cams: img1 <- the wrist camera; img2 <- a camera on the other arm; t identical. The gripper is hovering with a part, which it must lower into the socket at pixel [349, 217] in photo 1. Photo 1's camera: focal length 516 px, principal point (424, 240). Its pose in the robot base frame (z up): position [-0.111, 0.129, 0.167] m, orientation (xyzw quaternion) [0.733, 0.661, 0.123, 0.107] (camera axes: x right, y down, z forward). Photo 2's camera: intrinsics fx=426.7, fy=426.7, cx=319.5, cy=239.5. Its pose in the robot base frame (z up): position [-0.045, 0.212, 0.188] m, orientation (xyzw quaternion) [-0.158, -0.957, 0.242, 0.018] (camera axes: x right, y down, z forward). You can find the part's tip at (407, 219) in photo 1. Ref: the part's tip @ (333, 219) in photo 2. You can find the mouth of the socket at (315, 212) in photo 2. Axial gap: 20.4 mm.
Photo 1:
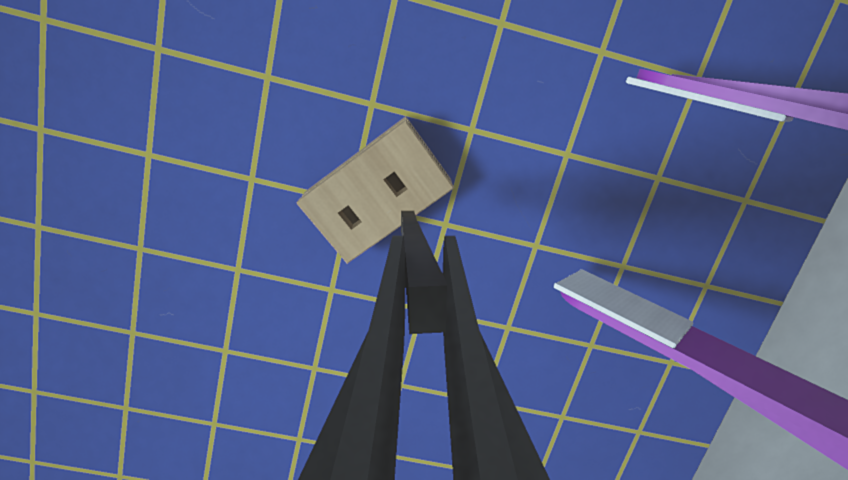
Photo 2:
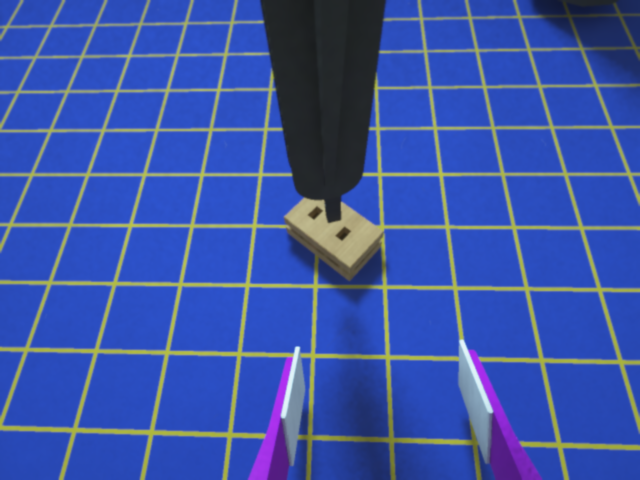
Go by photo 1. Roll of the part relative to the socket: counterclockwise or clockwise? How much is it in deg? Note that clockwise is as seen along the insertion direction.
clockwise, 35.9 degrees
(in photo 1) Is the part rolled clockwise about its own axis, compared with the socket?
yes
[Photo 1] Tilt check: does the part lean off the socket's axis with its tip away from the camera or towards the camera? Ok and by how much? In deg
towards, 1.5 degrees
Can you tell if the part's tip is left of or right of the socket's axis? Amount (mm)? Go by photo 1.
right, 16.0 mm
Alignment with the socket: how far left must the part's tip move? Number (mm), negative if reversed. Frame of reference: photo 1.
16.0
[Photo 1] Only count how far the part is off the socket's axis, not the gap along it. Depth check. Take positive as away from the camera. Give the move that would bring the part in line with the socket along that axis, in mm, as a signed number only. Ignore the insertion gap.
+8.4
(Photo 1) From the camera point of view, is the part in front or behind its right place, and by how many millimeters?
In front, 8.4 mm
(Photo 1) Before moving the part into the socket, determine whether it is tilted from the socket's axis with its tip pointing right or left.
left
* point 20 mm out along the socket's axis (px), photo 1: (342, 238)
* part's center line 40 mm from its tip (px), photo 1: (422, 286)
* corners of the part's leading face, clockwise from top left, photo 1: (402, 211), (412, 211), (412, 227), (402, 228)
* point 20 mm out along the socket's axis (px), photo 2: (312, 188)
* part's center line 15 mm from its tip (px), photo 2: (332, 201)
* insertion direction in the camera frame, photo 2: [0.04, 0.47, 0.88]
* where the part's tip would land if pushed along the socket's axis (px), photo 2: (334, 242)
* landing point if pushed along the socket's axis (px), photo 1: (406, 200)
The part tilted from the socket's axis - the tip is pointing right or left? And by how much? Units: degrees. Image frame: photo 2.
right, 1.6 degrees
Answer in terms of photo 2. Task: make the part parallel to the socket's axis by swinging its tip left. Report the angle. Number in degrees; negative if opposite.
1.6
